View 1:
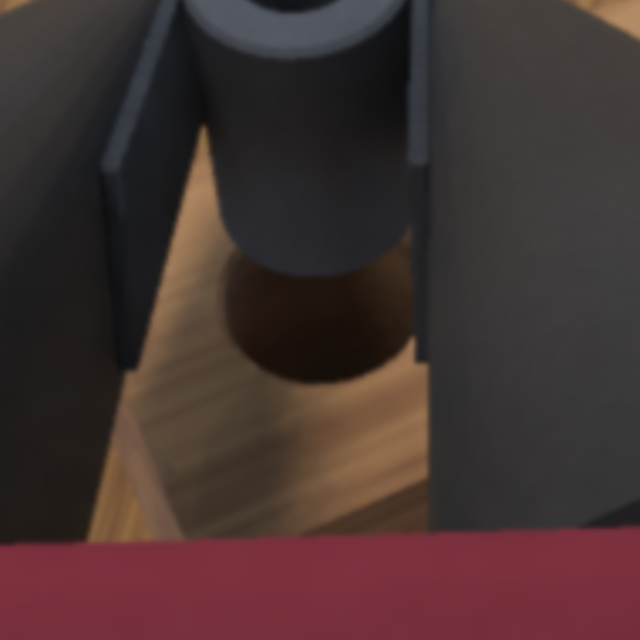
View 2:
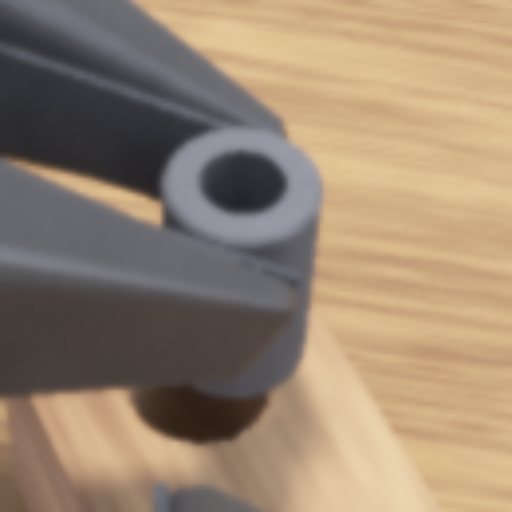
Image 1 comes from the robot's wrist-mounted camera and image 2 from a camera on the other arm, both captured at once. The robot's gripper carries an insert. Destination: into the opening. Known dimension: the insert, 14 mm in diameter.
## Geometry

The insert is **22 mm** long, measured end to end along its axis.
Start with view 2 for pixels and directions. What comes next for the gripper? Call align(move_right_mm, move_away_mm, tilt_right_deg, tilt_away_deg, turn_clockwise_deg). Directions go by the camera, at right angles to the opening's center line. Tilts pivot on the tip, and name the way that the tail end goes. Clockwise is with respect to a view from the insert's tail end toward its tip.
align(-3.3, -0.1, 0, 0, 0)
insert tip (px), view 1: [319, 192]
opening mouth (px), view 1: [324, 291]
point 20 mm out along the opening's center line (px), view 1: [305, 108]
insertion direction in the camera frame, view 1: [0.01, 0.71, 0.71]
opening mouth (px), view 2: [199, 382]
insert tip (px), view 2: [234, 339]
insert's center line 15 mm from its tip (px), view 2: [239, 236]
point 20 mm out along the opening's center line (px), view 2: [202, 252]
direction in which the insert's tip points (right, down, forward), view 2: [0.01, 0.55, 0.83]
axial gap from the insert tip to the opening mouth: 7.2 mm
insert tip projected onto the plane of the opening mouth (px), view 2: [231, 383]
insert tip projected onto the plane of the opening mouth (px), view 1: [326, 253]
